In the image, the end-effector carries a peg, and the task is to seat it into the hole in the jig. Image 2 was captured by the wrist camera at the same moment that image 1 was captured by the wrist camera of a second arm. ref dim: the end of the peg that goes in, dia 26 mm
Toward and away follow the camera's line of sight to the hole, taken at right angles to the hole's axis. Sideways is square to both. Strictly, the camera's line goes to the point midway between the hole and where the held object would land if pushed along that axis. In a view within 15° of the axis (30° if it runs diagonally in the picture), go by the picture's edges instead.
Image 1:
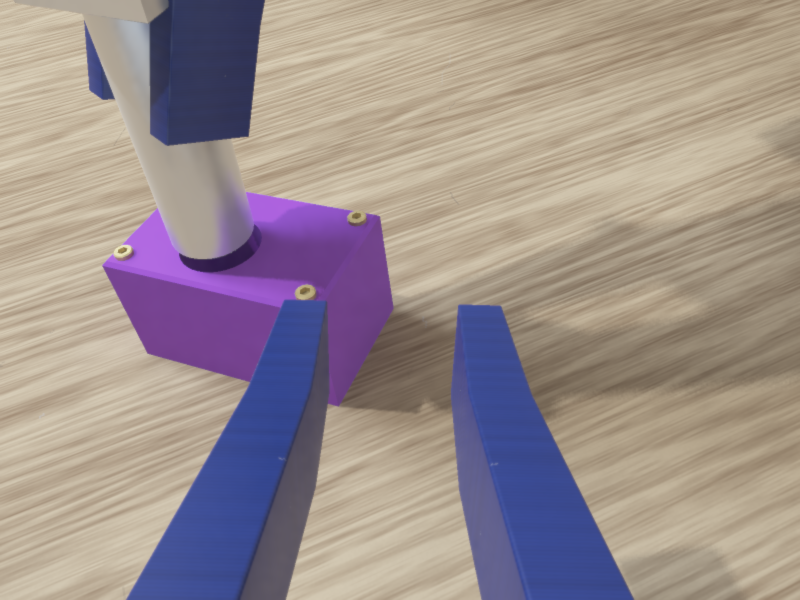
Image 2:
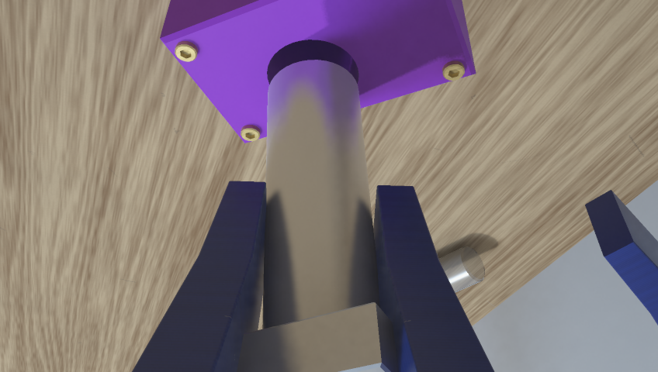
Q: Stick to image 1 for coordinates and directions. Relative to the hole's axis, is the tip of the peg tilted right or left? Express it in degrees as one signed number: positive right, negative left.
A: -1
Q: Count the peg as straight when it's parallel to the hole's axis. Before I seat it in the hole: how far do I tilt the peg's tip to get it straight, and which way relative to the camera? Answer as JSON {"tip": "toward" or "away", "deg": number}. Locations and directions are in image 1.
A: {"tip": "toward", "deg": 3}
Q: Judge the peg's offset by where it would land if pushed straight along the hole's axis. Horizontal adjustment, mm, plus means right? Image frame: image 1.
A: 0.9 mm
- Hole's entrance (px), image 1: (220, 244)
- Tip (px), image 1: (214, 234)
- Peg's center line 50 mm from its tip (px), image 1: (167, 94)
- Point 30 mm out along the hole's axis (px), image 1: (192, 165)
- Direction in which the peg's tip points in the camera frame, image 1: [0.06, 0.67, 0.74]
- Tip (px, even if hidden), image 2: (313, 90)
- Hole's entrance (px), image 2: (312, 76)
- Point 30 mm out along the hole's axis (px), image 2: (309, 153)
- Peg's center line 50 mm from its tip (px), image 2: (319, 234)
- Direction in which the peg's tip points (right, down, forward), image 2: [-0.04, -0.79, 0.62]
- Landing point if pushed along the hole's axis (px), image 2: (313, 79)
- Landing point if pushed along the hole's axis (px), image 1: (218, 246)
